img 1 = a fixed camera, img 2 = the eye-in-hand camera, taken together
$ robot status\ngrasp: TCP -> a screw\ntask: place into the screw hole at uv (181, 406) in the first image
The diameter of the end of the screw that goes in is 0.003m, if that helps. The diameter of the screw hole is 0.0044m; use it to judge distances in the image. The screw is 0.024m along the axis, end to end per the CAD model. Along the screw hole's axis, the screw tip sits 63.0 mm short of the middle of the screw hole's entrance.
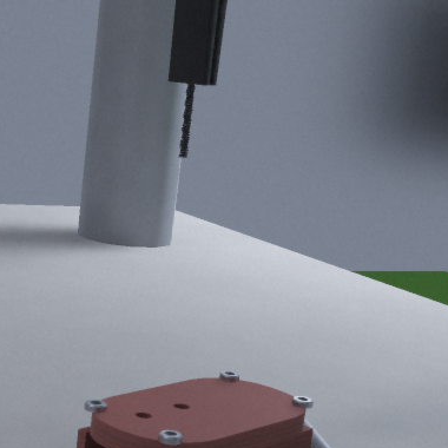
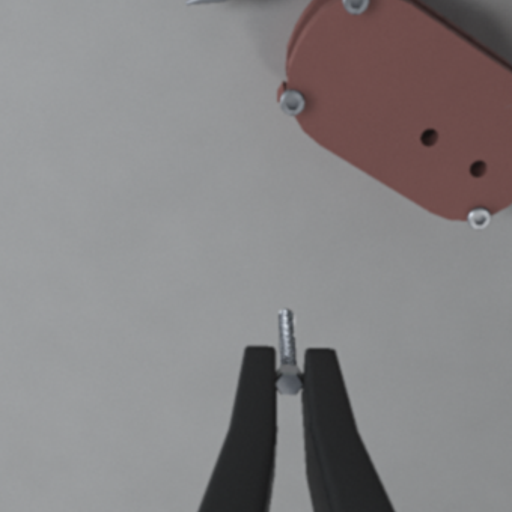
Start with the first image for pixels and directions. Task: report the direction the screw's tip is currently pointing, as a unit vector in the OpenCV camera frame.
[-0.10, 0.97, 0.21]

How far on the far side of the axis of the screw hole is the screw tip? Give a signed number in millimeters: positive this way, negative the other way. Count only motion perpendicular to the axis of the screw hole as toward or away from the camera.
37

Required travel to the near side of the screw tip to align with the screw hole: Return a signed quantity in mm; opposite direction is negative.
37

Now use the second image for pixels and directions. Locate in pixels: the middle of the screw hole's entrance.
[429, 137]

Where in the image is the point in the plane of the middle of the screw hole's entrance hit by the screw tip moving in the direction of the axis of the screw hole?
[281, 189]

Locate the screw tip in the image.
[286, 315]

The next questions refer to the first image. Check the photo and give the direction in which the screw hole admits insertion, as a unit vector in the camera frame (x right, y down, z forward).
[-0.10, 0.97, 0.21]

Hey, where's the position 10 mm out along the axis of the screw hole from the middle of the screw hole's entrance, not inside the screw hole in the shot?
[185, 370]

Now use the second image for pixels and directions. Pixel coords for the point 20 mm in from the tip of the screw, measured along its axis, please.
[288, 371]

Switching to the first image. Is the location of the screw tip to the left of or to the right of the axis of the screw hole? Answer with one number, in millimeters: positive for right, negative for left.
-8

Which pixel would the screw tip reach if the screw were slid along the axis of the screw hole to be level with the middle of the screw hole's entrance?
[159, 365]

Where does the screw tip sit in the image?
[182, 157]

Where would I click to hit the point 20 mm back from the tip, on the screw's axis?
[190, 88]

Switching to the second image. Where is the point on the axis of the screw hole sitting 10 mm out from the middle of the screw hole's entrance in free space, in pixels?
[435, 152]

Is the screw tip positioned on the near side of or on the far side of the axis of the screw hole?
Far side

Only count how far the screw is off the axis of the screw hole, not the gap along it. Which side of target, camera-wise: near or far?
Far.
